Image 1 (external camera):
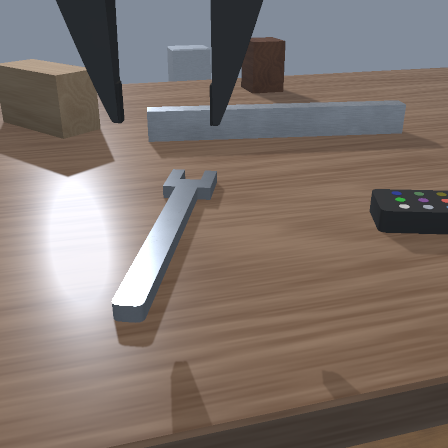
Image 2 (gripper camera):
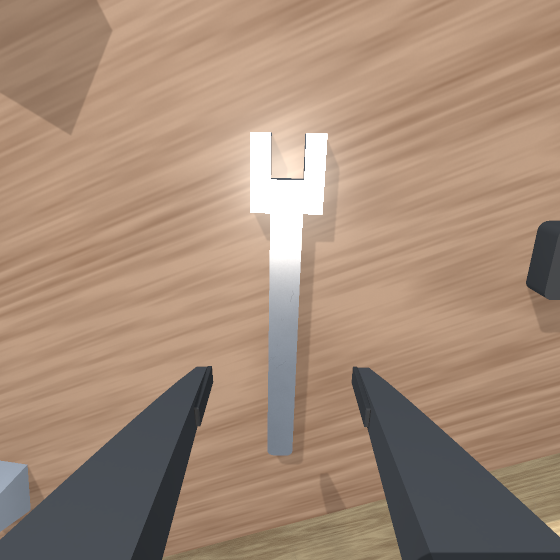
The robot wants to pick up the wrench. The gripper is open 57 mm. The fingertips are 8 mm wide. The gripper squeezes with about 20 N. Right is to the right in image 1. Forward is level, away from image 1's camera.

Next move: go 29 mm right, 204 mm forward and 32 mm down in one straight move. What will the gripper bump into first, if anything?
Nothing
